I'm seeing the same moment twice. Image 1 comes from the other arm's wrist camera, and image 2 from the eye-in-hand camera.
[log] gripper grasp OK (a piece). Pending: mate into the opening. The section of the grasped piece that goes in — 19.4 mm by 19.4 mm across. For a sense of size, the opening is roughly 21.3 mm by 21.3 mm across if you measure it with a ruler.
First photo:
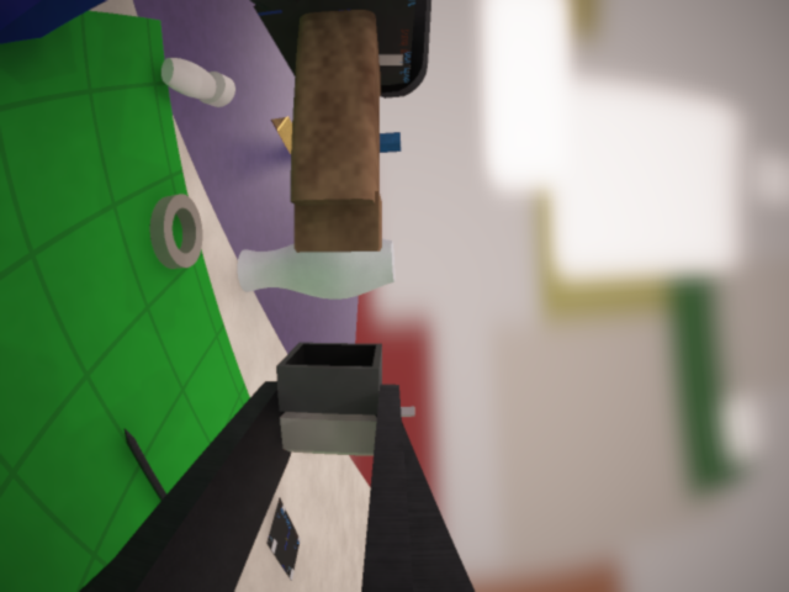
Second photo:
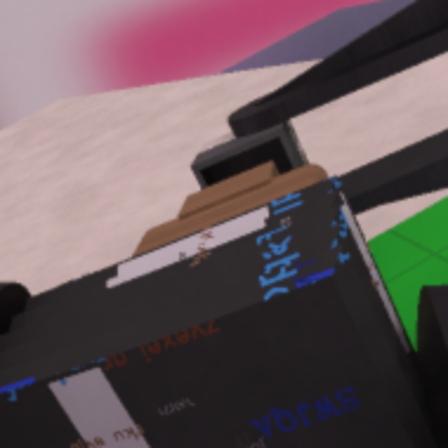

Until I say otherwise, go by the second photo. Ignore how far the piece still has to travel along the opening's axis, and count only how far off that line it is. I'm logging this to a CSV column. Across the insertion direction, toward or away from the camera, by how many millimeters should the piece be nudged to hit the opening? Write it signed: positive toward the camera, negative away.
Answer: -2.9
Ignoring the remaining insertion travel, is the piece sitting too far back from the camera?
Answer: No.
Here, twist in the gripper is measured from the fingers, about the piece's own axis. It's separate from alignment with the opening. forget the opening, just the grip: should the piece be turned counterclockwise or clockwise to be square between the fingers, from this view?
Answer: clockwise
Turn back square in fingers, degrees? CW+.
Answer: +22°
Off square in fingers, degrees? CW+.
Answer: -22°
